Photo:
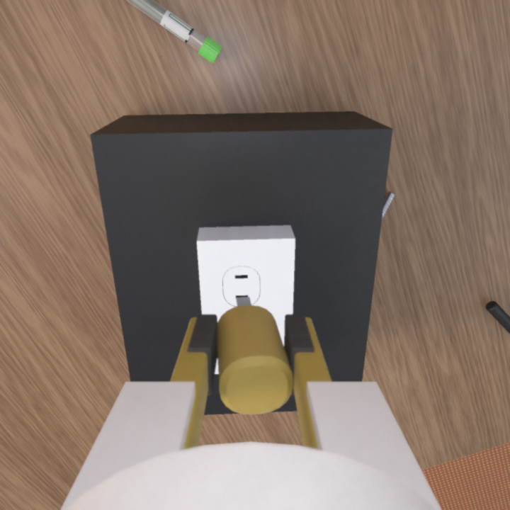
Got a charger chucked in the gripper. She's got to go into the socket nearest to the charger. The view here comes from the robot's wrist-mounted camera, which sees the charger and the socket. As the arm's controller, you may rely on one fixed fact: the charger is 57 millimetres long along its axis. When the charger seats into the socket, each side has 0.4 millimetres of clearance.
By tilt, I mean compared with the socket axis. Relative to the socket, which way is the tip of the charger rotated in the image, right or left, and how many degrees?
Left, 4 degrees

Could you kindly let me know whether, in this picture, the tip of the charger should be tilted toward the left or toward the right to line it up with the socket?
The tip should be tilted toward the right.

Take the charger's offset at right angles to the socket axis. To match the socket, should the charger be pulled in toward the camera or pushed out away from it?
Pushed out

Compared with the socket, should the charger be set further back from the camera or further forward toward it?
Further back

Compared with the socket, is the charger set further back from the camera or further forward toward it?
Further forward

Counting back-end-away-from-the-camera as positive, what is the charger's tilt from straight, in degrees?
-4 degrees

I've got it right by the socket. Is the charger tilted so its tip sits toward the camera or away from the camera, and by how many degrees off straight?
Tip away from the camera, 4°
